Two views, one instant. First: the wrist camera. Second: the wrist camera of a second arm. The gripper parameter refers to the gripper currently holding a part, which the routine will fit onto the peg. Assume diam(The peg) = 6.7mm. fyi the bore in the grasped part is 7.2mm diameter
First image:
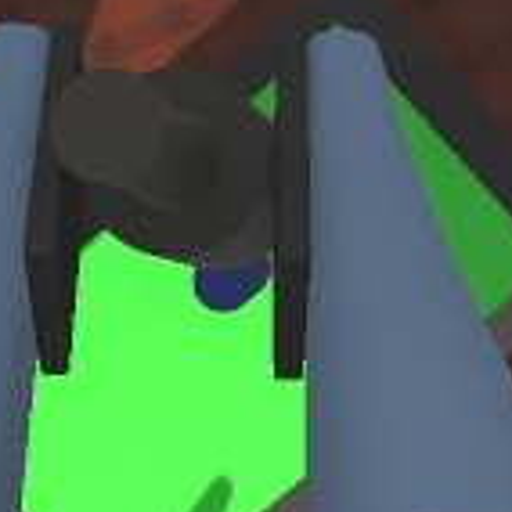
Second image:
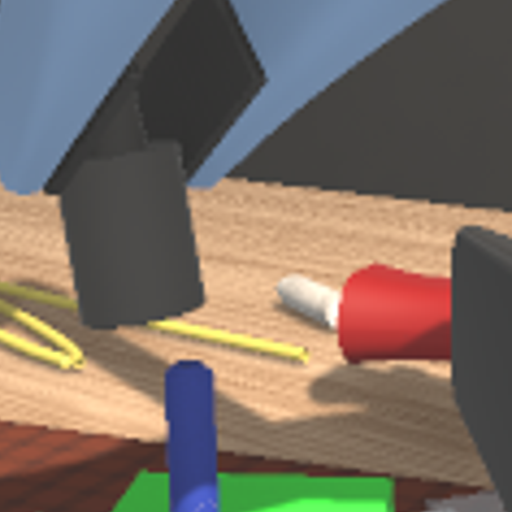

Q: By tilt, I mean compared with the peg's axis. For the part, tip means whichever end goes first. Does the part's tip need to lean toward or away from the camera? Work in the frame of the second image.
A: It needs to lean away from the camera.
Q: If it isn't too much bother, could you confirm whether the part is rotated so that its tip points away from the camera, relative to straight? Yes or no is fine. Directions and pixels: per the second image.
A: No
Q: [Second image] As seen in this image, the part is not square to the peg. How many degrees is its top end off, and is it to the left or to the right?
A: 7.4 degrees, to the left
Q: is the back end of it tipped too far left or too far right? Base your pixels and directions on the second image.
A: left
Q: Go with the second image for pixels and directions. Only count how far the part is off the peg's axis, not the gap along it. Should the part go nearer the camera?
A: Yes
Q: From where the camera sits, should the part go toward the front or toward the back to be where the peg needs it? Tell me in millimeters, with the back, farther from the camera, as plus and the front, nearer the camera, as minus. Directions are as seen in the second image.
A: -8.8 mm
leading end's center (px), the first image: (219, 186)
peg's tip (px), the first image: (221, 283)
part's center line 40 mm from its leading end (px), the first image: (127, 136)
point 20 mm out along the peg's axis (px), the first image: (198, 297)
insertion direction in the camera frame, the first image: [0.07, 0.13, 0.99]
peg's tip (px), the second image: (188, 363)
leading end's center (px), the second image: (144, 313)
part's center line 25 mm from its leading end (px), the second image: (112, 136)
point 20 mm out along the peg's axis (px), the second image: (181, 216)
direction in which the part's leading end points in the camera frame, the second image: [0.17, 0.98, 0.10]
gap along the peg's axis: 5.1 mm
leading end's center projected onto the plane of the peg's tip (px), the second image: (145, 349)
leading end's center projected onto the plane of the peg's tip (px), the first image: (224, 186)
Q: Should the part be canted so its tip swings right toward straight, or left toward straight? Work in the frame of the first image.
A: Left
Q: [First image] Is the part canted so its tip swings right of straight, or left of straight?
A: Right
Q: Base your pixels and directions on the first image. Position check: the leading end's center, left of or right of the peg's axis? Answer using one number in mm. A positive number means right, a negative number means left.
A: 0.3
